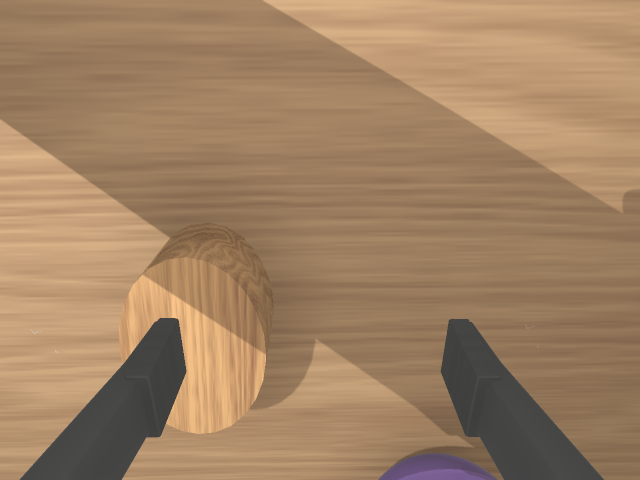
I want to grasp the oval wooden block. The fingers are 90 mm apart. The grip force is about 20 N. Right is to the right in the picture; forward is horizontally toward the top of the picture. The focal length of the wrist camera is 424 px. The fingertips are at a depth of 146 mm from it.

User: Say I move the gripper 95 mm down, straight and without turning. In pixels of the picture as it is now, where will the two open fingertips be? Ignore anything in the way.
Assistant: [232, 235] and [396, 235]

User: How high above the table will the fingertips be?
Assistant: 5 mm

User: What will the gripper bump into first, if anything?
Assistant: The oval wooden block
